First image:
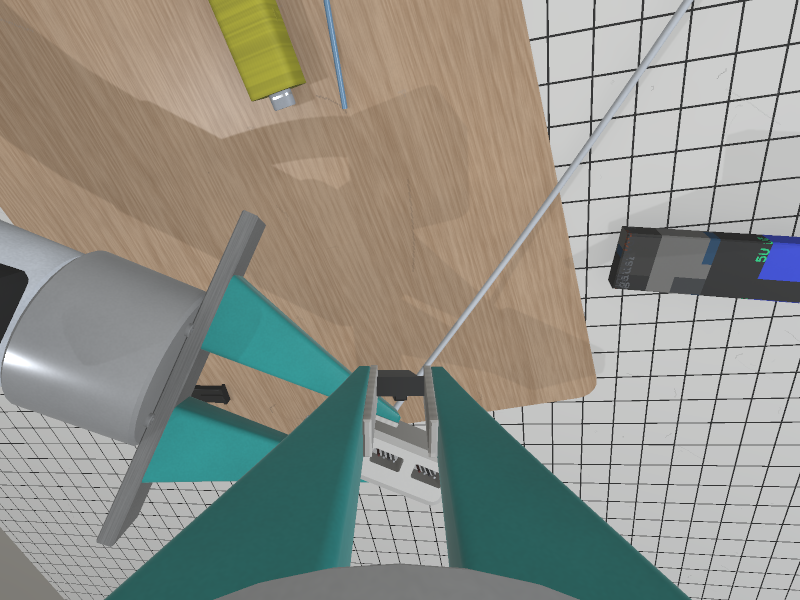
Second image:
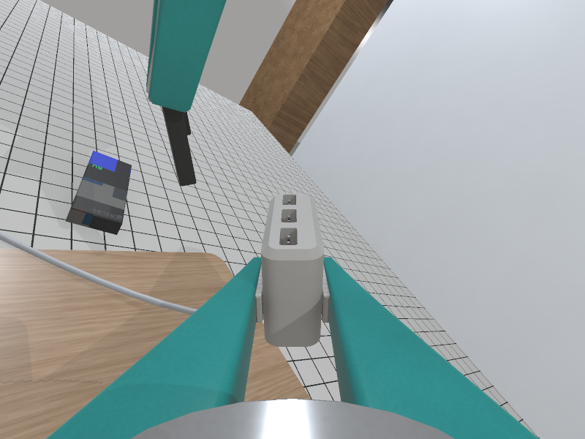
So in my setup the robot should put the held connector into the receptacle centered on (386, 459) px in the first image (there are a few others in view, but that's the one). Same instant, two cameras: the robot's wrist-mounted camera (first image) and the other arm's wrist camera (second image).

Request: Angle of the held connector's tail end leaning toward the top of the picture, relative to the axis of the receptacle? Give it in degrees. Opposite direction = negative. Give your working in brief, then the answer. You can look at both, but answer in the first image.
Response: Leading end at (393,377)
20 mm back along its center line: (398,383)
If it were straight, that would be at (398,388)
The difference has a component of 5.3 px toward the top of the picture
At about 3.58 px/mm, that's 5.3 / 3.58 = 1.5 mm
Its tail end leans asin(1.5 / 20) = 4° that way, so its leading end points toward the bottom of the picture
Final answer: 4
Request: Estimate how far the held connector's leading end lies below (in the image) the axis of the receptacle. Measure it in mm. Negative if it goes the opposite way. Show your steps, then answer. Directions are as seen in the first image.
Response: Leading end at (393,377), receptacle at (386,459)
Gap along the axis ≈ 16.1 mm
Pushed straight in, it lands at (390,369)
Its miss has a component of 90.1 px toward the top of the picture
Scale that way ≈ 2.79 px/mm
Offset = 90.1 / 2.79 = 32.3 mm
Final answer: -32.3
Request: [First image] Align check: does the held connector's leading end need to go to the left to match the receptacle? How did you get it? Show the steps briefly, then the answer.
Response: Leading end at (393,377), receptacle at (386,459)
Gap along the axis ≈ 16.1 mm
Pushed straight in, it lands at (390,369)
Its miss has a component of 3.5 px to the right
Scale that way ≈ 2.78 px/mm
Offset = 3.5 / 2.78 = 1.3 mm
Final answer: yes
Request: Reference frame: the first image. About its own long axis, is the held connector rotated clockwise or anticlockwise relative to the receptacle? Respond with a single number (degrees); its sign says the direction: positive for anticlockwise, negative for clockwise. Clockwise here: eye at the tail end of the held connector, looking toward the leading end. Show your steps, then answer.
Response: Across its leading end, its midline runs from (376,377) to (410,376)
Matched to the receptacle, that would run from (377,370) to (408,383)
So it's rolled about 22° anticlockwise
Final answer: 22
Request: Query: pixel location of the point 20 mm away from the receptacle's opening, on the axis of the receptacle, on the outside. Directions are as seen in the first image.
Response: (390,481)
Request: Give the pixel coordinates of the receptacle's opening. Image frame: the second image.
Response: (289,215)
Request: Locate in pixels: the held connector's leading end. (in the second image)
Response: (186,180)
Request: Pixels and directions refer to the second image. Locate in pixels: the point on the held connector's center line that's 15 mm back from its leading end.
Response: (175,128)
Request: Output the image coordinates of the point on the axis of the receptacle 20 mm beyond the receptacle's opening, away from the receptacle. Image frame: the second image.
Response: (288,158)
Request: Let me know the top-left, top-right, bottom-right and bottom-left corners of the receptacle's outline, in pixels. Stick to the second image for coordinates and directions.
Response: (282,209), (296,209), (296,222), (280,222)
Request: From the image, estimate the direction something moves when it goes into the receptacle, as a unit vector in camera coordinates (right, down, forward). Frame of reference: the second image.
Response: [0.00, 0.92, 0.40]
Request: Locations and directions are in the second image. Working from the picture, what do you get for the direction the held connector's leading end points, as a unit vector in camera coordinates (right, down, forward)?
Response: [0.07, 0.90, 0.42]
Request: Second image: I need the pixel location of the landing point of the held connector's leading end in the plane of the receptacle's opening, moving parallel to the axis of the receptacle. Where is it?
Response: (193,229)
